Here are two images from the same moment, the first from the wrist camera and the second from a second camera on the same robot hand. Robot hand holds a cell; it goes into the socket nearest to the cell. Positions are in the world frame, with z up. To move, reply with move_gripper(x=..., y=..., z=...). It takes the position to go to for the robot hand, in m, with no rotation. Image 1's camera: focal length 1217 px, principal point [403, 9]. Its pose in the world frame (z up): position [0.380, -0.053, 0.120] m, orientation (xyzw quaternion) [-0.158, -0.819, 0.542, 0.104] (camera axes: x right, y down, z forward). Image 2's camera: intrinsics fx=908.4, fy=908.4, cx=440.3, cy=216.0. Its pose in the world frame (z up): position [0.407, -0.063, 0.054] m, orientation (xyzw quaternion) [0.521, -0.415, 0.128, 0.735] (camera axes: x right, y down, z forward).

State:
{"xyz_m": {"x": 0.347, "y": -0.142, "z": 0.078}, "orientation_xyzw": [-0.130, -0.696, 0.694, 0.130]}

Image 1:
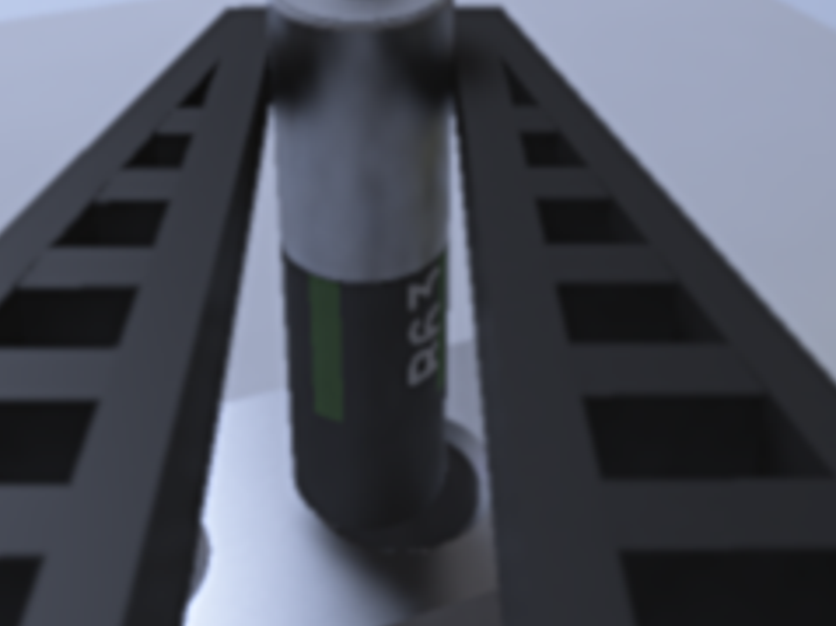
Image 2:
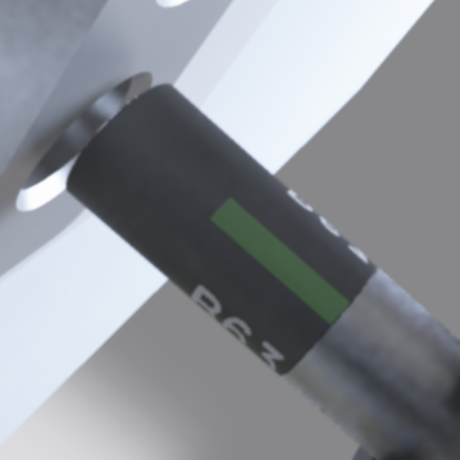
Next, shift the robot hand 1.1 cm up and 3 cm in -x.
move_gripper(x=0.317, y=-0.142, z=0.089)
